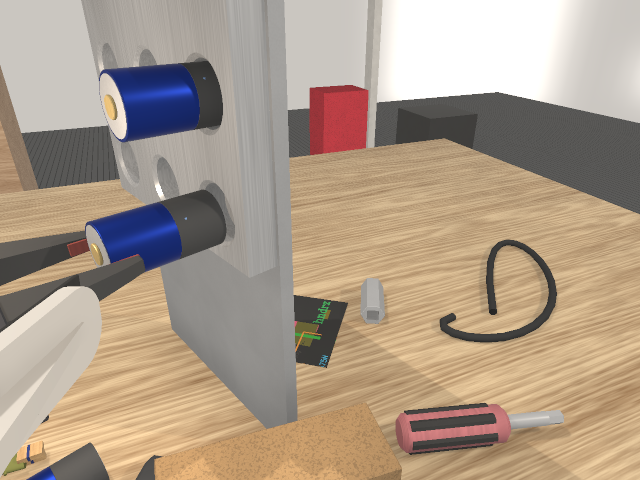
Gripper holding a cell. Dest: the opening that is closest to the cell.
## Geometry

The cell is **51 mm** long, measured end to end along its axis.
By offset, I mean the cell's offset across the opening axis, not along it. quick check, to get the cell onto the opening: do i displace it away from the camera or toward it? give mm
away from the camera, 5 mm

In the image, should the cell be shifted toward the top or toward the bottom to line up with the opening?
Toward the top

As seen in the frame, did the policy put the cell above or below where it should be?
Below

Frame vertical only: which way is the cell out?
Toward the bottom
